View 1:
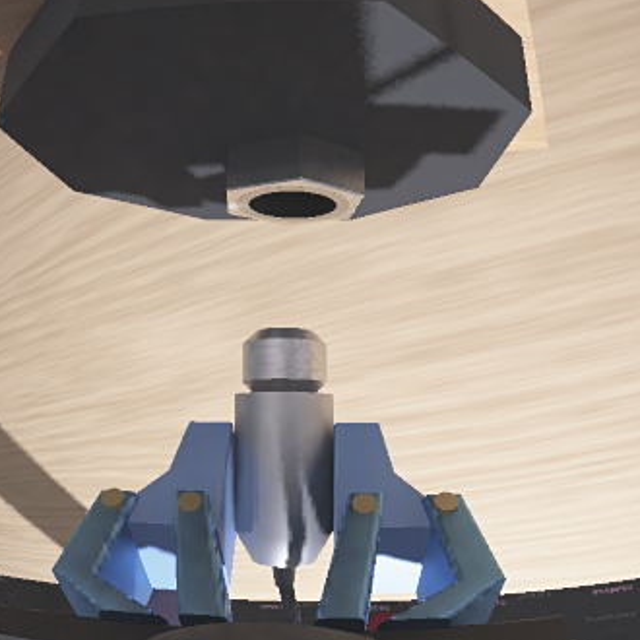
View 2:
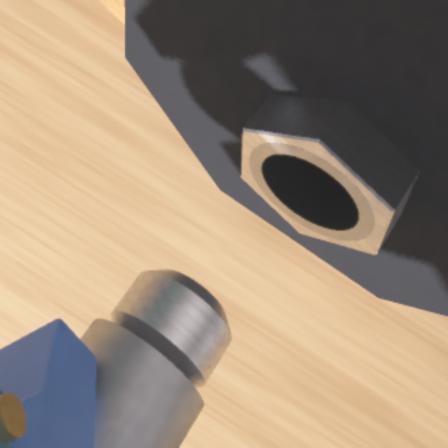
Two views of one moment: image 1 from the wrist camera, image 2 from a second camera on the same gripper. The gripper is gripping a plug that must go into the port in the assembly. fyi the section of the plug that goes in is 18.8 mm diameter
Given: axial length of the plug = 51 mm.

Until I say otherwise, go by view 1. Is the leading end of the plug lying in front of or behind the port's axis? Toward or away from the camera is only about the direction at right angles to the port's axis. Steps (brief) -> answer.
View 1: tip at (284, 332), port at (292, 205)
View 2: tip at (192, 294), port at (308, 192)
Let g be the gap along the axis, d the offset away from view 1's camera, and s the offset to the right in view 1
s ≈ -1.3 mm
In view 1 it looks 28.2 mm out along the axis: 0.95 g + 0.31 d = 28.2
In view 2 it looks -5.8 mm across the axis (right is positive): -0.71 d + 0.71 s = -5.8
Solving: g = 27.4 mm, d = 6.9 mm
Final answer: behind
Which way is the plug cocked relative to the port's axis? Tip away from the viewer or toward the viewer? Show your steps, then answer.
If it were straight, the plug would be seen about 84° from end-on
It's seen about 81° from end-on
Its rear end leans 84 - 81 = 3° toward the viewer, so its tip points away from the viewer
Final answer: away
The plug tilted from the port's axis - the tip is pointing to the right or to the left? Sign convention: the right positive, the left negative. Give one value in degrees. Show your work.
Tip at (284, 332)
50 mm back along its center line: (284, 556)
If it were straight, that would be at (283, 553)
The difference has a component of 1.0 px to the right
At about 4.49 px/mm, that's 1.0 / 4.49 = 0.2 mm
Its rear end leans asin(0.2 / 50) = 0° that way
Final answer: 0
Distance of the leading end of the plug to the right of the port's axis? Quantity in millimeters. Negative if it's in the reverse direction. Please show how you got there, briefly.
Tip at (284, 332), port at (292, 205)
Gap along the axis ≈ 27.5 mm
Pushed straight in, it lands at (286, 214)
Its miss has a component of 5.9 px to the left
Scale that way ≈ 4.42 px/mm
Offset = 5.9 / 4.42 = 1.3 mm
Final answer: -1.3
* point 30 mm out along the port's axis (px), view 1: (290, 341)
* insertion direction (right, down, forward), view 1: [0.01, -0.99, 0.11]
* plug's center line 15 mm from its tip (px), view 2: (143, 368)
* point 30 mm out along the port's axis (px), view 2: (215, 323)
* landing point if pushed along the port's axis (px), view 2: (275, 182)
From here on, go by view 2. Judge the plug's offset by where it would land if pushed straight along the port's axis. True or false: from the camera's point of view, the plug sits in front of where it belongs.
False
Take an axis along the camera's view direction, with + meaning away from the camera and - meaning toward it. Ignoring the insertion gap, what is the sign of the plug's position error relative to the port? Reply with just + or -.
+
